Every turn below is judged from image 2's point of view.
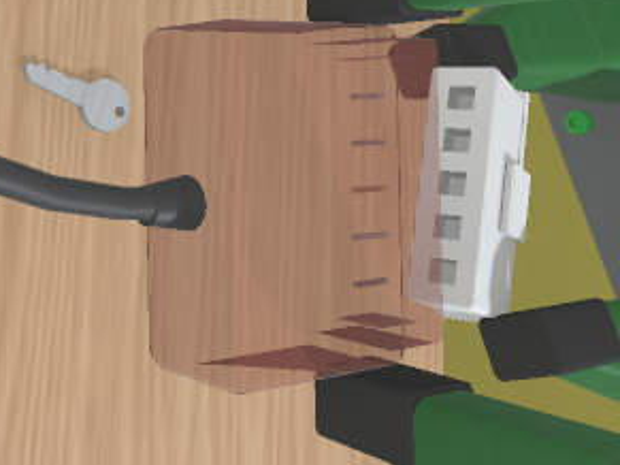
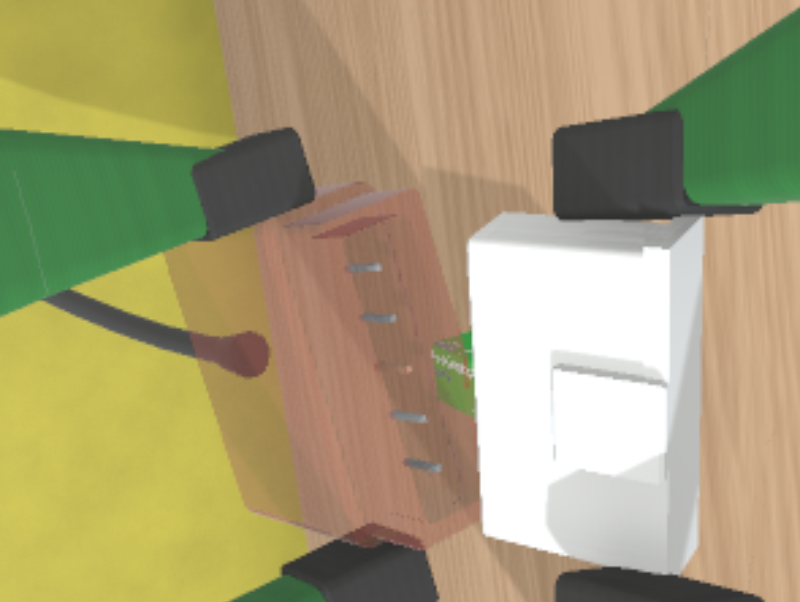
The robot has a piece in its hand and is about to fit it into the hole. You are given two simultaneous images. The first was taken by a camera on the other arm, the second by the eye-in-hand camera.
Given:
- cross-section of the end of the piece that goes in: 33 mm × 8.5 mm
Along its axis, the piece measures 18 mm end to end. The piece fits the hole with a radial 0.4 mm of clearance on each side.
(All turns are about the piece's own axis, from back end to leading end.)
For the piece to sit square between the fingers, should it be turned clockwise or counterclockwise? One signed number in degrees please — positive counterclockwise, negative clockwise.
-21.1
